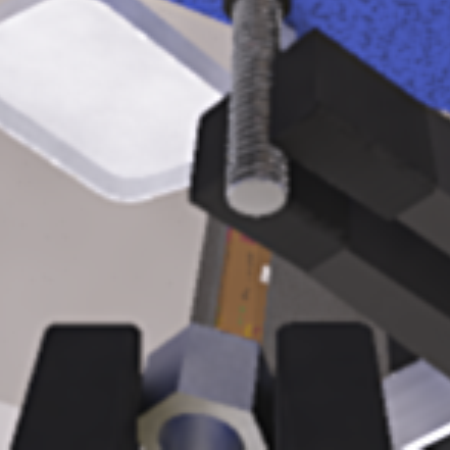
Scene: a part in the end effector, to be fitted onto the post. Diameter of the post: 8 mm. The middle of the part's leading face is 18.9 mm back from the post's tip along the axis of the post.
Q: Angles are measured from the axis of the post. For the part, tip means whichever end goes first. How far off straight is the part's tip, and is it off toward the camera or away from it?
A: 10.7°, away from the camera
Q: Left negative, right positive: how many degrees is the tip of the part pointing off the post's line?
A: 7.6°
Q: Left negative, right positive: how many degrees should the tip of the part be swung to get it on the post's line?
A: -7.6°
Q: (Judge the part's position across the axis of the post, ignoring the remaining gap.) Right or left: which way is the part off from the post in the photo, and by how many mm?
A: Left, 5 mm
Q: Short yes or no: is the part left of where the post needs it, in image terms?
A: Yes
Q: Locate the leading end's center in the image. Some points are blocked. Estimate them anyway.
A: (214, 371)
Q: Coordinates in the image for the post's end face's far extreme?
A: (256, 216)
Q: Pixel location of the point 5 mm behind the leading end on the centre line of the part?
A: (205, 424)
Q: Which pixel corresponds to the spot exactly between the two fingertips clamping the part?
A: (209, 381)
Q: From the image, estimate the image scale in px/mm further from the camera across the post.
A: 4.7
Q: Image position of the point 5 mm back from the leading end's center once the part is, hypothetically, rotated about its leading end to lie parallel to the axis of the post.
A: (211, 430)
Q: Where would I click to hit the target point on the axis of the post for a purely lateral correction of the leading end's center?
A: (256, 375)
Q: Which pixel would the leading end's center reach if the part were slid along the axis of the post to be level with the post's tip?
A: (221, 194)
